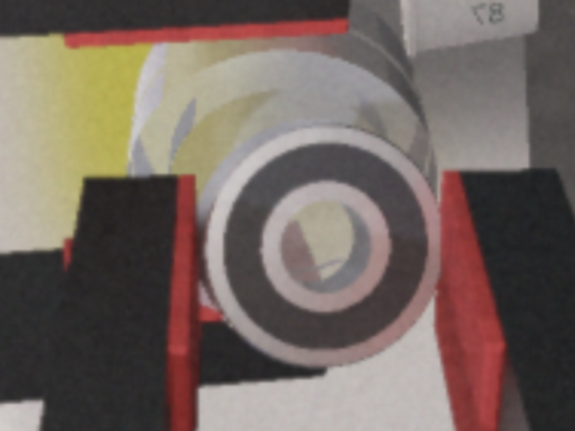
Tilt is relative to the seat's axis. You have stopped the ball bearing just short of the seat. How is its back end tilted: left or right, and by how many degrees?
Right, 12°
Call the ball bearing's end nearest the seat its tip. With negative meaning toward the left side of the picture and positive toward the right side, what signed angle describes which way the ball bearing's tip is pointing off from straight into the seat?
-12°
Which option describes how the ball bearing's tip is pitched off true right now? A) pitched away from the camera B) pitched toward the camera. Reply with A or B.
A
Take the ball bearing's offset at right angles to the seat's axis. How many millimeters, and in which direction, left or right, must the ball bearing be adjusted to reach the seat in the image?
2.9 mm, left
